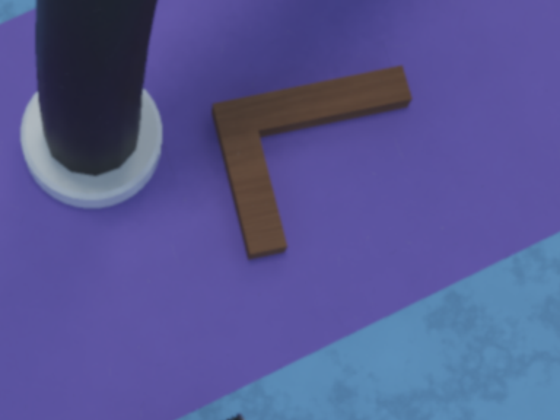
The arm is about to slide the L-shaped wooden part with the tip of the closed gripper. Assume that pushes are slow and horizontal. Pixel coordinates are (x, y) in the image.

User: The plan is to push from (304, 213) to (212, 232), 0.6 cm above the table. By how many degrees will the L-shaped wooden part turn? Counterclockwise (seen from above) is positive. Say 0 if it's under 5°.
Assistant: -33
